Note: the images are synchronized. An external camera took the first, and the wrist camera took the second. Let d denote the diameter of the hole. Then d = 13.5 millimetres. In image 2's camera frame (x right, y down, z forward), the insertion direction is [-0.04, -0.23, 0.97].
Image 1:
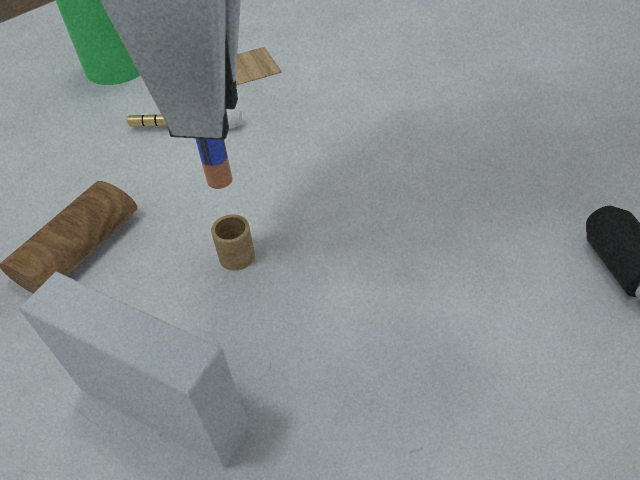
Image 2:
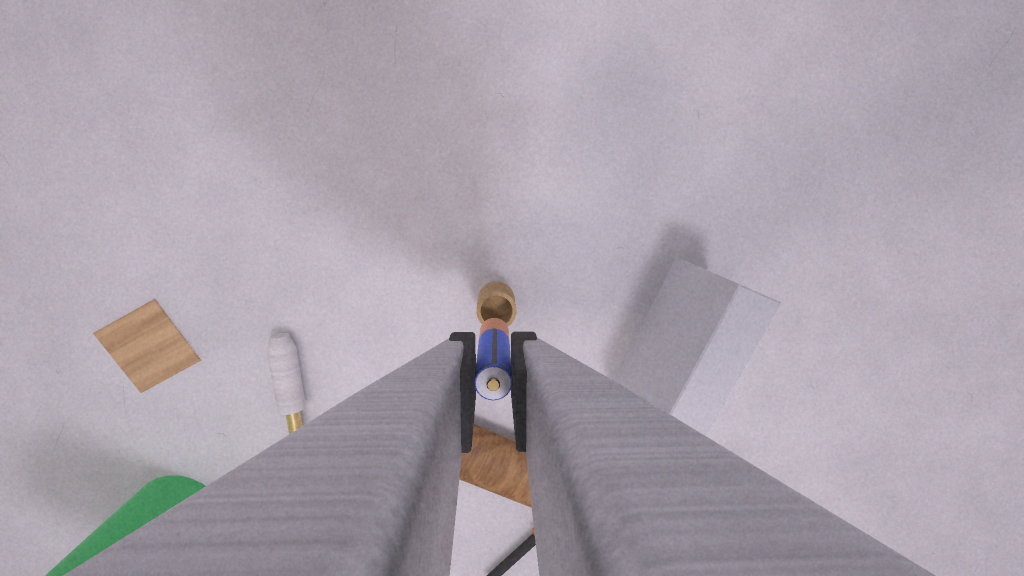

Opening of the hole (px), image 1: (230, 228)
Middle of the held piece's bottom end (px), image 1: (219, 180)
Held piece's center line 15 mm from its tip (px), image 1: (212, 152)
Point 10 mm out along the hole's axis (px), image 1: (226, 212)
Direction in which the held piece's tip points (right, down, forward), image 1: [0.05, 0.66, 0.75]
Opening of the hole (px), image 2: (496, 311)
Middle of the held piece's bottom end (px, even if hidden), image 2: (494, 331)
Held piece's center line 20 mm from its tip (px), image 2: (493, 351)
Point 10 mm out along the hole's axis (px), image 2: (496, 318)
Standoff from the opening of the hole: 27.4 mm
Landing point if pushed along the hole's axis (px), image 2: (494, 310)
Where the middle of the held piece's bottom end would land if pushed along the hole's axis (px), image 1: (231, 226)
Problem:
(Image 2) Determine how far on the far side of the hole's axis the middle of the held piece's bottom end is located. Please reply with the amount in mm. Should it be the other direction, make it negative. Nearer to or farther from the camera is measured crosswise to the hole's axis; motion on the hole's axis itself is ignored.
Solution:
-0.3
